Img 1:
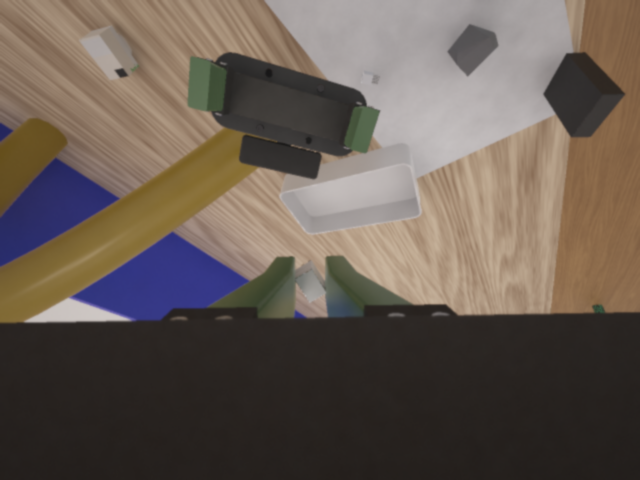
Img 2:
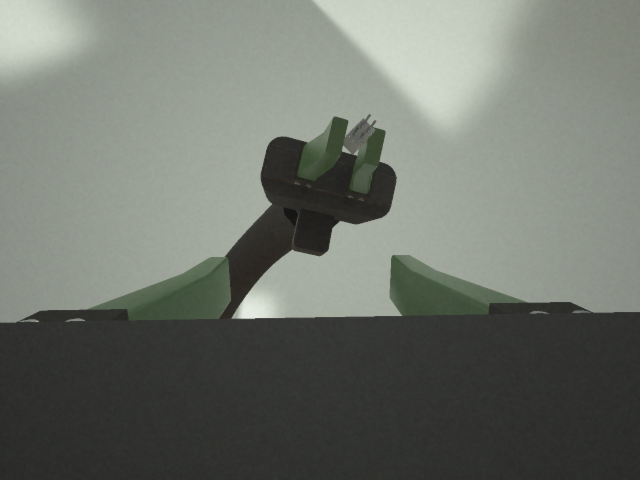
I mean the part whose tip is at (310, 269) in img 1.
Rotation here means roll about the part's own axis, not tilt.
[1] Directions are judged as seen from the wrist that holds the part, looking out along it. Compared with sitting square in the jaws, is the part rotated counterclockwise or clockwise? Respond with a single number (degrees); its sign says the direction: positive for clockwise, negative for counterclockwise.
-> -31
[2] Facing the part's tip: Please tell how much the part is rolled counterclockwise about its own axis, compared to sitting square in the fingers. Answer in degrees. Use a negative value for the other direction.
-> -31
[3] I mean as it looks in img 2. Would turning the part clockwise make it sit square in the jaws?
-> no
